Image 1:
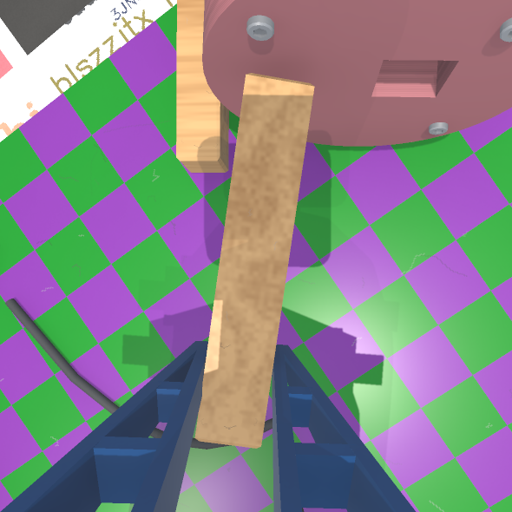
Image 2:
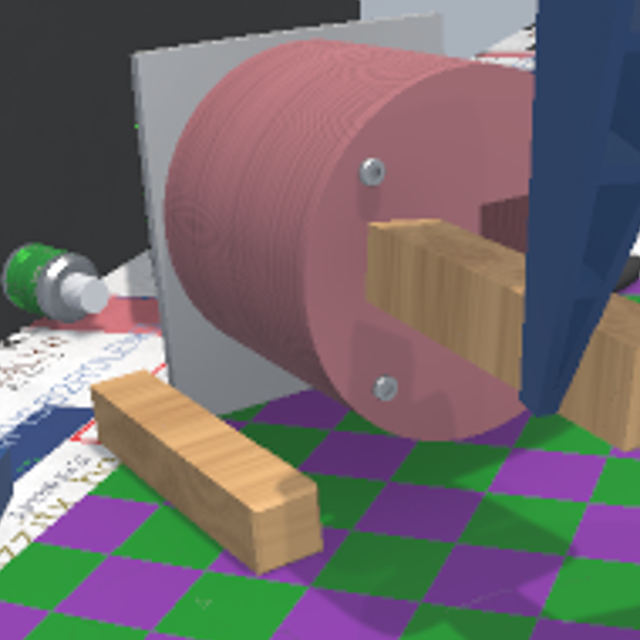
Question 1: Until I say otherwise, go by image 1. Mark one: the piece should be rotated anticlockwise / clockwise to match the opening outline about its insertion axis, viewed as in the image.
anticlockwise
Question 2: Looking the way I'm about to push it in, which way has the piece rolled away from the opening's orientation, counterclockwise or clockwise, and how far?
Clockwise, 7°.
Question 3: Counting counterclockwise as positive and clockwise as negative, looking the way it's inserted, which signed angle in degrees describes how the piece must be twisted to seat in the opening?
7°
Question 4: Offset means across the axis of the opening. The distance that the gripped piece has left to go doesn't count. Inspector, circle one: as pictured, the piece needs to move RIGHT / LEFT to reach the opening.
Right
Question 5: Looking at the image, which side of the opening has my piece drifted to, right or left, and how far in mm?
Left, 32.5 mm
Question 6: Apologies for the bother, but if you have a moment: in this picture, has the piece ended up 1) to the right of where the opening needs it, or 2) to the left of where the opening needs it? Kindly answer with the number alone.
2
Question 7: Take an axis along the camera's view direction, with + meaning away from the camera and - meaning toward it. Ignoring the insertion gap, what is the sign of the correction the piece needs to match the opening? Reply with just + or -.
+
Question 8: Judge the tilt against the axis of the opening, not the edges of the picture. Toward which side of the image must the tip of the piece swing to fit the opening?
Left
